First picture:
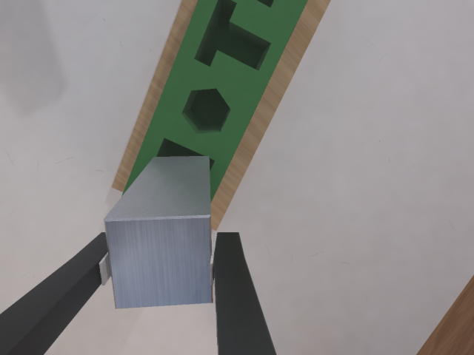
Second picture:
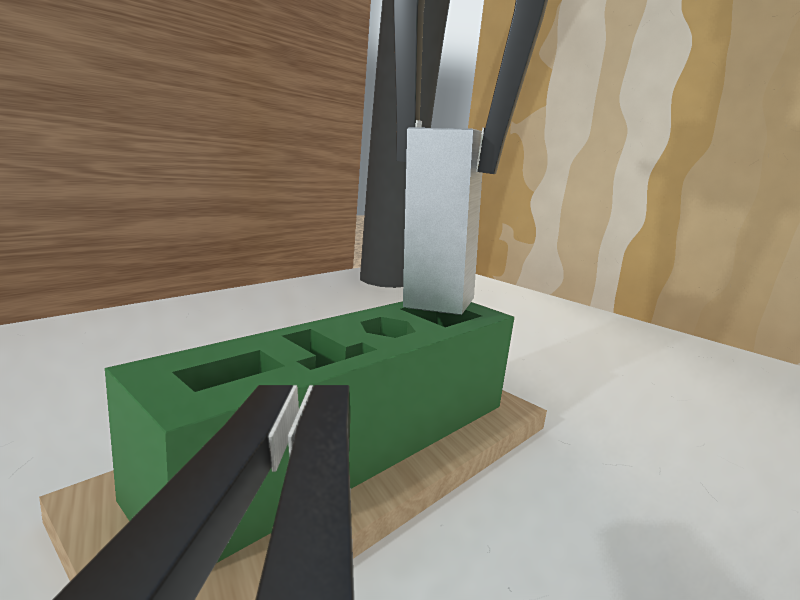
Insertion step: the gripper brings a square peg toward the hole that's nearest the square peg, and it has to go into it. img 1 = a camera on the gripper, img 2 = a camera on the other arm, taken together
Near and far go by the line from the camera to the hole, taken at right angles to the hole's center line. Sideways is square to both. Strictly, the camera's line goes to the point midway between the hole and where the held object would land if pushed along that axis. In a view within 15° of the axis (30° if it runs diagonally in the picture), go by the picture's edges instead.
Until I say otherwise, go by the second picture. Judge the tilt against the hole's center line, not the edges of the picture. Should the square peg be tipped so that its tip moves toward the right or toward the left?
Its tip should move toward the left.
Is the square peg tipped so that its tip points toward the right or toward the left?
Its tip points toward the right.
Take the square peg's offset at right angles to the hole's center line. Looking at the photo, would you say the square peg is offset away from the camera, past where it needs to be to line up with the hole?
Yes
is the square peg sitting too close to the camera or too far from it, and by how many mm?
too far from the camera, 6 mm
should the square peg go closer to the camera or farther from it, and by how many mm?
closer to the camera, 6 mm
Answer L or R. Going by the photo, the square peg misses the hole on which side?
L
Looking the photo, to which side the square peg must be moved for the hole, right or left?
Right
